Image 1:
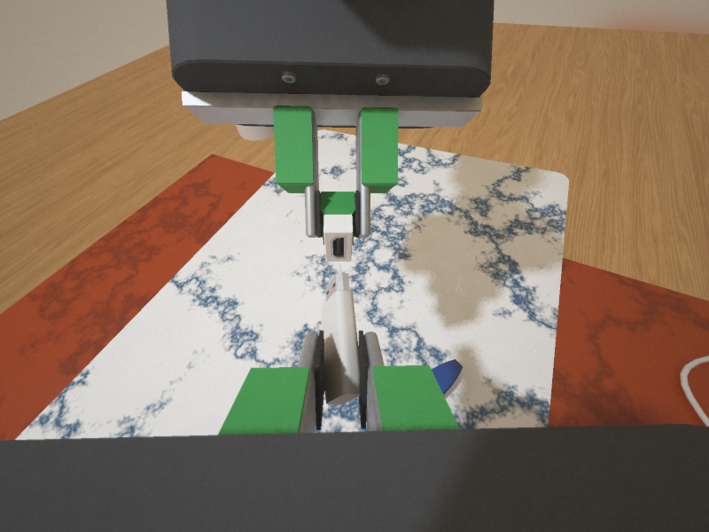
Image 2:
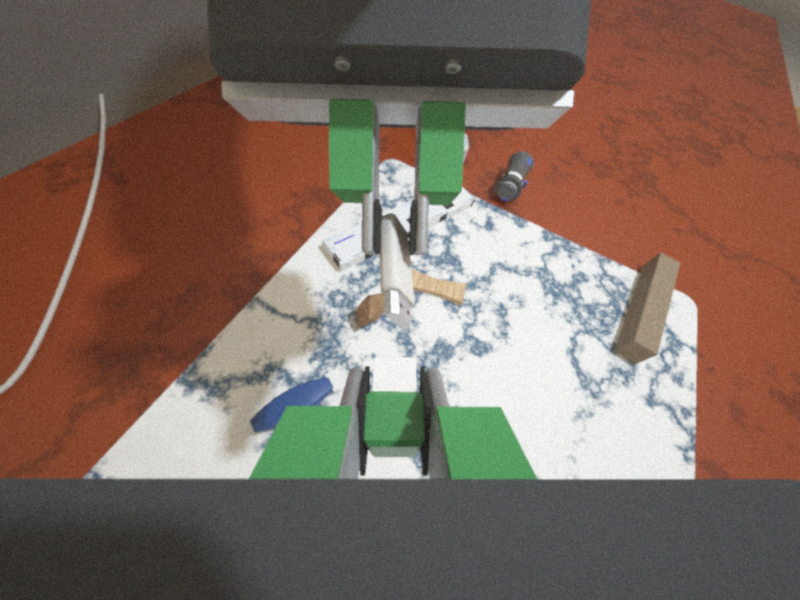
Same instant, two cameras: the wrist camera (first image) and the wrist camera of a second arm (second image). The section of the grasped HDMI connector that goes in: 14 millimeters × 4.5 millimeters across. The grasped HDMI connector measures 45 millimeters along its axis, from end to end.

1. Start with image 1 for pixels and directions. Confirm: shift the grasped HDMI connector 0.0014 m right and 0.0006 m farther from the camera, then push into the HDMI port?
Not yet. Tilt the grasped HDMI connector's rear end 2.8° left, pivoting on its leading end. Turn it 26.2° counterclockwise, as seen from its rear end. Then make that move, and guide it straight in.
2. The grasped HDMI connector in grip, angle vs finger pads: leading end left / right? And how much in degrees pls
3.9° left
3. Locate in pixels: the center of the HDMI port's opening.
[338, 248]
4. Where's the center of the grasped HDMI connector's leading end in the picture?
[335, 281]
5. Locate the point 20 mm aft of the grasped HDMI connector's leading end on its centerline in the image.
[338, 327]
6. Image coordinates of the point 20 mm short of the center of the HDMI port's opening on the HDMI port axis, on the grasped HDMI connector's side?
[339, 287]
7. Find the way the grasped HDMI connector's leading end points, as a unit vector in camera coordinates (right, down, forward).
[-0.09, -0.81, 0.58]
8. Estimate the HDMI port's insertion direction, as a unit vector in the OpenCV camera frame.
[-0.04, -0.83, 0.56]
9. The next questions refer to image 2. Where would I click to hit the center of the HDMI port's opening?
[394, 370]
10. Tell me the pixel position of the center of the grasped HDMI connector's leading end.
[399, 321]
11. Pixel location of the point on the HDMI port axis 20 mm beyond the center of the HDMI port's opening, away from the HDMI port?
[395, 315]
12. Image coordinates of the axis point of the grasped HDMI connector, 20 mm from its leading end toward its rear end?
[396, 274]
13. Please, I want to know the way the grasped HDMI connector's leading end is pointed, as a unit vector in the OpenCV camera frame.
[0.05, 0.86, -0.51]
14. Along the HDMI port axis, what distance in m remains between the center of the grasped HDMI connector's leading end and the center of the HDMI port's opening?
0.0173 m
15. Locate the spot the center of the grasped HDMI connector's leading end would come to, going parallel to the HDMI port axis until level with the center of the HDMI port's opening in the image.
[399, 369]
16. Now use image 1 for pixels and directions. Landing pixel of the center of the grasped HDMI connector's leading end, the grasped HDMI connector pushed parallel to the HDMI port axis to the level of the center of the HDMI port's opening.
[335, 247]
